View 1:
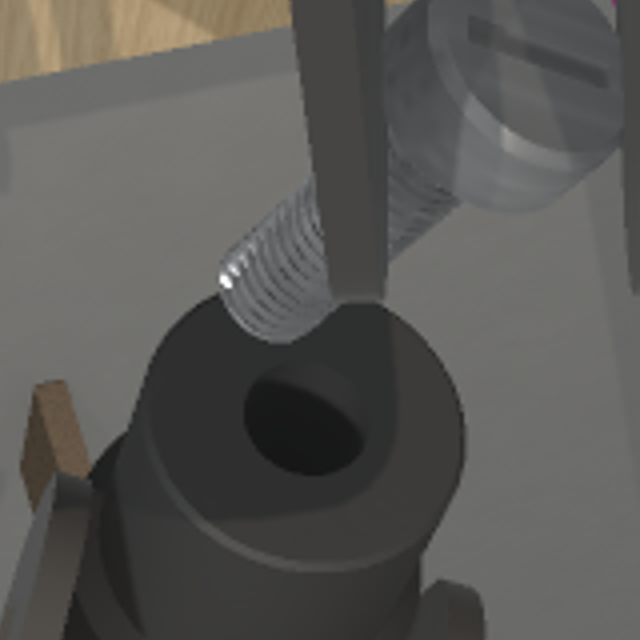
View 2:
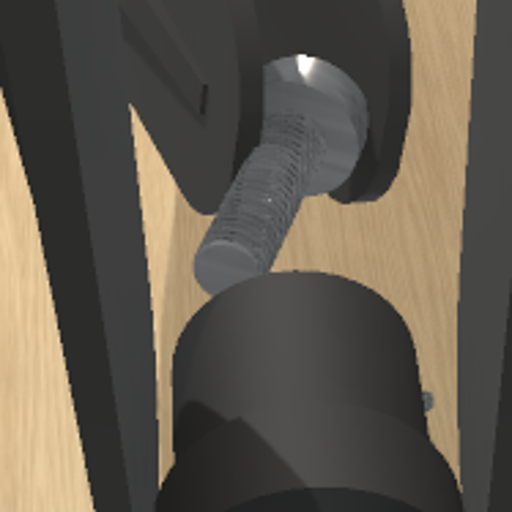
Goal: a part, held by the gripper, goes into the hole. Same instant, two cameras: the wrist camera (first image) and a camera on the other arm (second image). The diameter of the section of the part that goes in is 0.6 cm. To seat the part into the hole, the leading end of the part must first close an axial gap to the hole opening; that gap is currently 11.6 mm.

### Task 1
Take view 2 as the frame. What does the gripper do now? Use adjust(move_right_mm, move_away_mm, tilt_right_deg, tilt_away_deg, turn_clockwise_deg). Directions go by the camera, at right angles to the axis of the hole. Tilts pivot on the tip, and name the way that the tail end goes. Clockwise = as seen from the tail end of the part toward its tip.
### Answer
adjust(4.6, 0.4, -18, -2, 0)
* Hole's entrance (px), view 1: [306, 418]
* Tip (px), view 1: [266, 293]
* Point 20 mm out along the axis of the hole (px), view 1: [389, 227]
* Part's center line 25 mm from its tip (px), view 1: [532, 60]
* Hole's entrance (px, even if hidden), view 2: [293, 365]
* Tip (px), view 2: [227, 274]
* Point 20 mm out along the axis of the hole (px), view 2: [280, 213]
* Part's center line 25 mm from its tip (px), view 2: [306, 114]
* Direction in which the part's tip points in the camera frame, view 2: [-0.27, 0.63, -0.73]
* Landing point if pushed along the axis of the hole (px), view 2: [232, 366]
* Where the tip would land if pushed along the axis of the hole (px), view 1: [224, 400]
